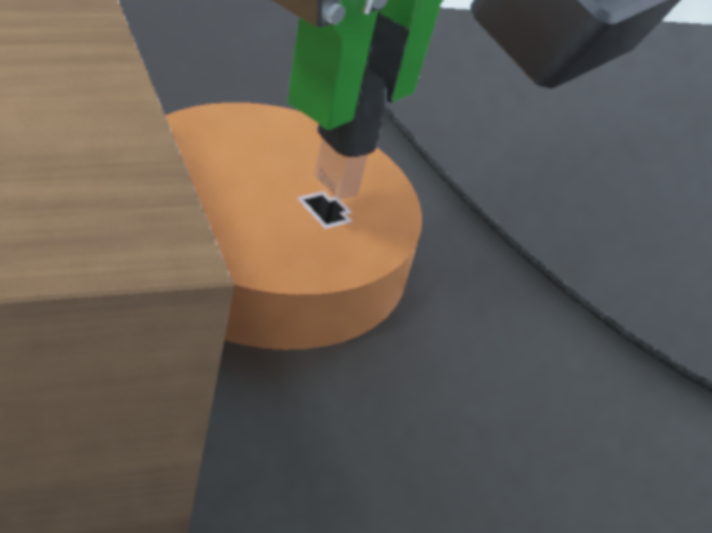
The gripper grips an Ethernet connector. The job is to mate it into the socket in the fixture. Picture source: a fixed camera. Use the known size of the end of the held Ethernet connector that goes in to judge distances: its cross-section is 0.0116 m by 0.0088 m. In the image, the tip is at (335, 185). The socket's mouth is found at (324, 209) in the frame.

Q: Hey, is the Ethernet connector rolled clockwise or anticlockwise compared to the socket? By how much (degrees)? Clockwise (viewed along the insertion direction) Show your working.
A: Across its tip, its midline runs from (321, 188) to (348, 182)
Matched to the socket, that would run from (322, 189) to (348, 182)
So it's rolled about 1° clockwise
Answer: clockwise, 1°
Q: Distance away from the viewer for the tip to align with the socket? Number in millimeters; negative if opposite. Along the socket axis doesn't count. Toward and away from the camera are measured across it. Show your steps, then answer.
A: Tip at (335, 185), socket at (324, 209)
Gap along the axis ≈ 12.5 mm
Pushed straight in, it lands at (326, 222)
Its miss has a component of 11.4 px toward the viewer
Scale that way ≈ 2.18 px/mm
Offset = 11.4 / 2.18 = 5.2 mm
Answer: 5.2
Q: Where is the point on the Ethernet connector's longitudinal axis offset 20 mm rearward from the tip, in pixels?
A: (349, 124)
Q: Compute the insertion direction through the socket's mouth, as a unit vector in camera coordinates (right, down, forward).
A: [-0.10, 0.86, 0.50]
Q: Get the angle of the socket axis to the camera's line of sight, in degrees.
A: 53°
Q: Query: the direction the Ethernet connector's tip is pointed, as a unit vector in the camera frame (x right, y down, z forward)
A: [-0.10, 0.86, 0.50]
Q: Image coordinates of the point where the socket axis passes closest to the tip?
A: (332, 173)
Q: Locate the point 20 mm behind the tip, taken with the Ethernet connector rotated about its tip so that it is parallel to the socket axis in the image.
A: (349, 124)
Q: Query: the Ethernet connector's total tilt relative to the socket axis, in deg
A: 0°
